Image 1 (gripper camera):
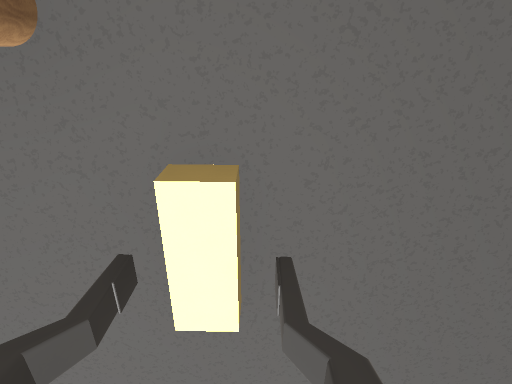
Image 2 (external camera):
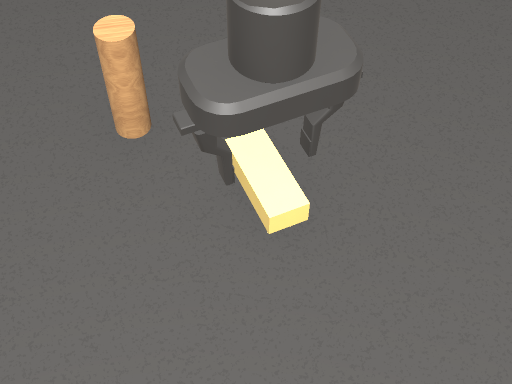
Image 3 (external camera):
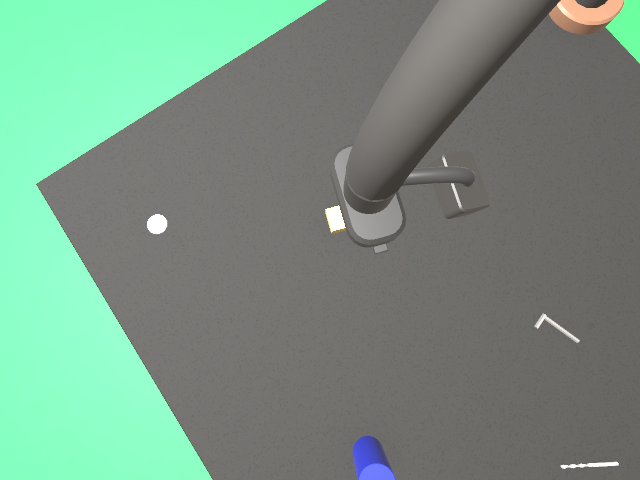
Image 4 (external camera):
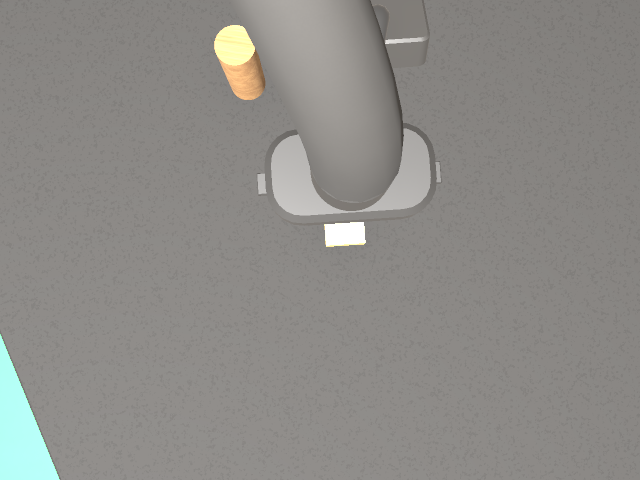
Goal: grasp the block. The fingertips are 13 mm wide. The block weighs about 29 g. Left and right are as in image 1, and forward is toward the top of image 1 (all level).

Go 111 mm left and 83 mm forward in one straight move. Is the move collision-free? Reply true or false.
false
